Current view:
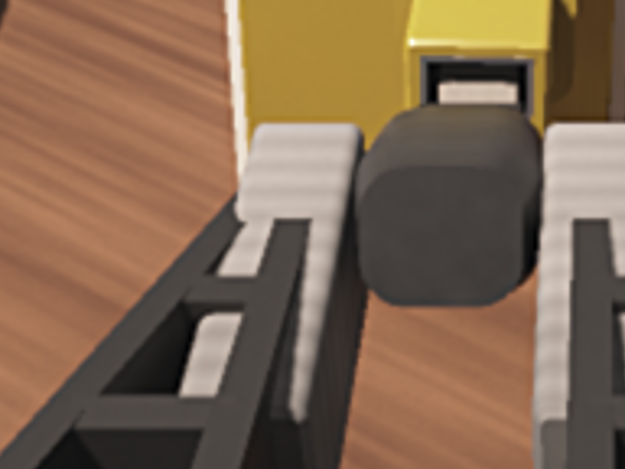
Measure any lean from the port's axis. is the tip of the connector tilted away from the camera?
yes
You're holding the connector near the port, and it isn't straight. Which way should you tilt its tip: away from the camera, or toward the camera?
toward
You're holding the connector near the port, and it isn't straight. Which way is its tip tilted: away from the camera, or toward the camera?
away
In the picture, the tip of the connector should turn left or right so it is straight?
left
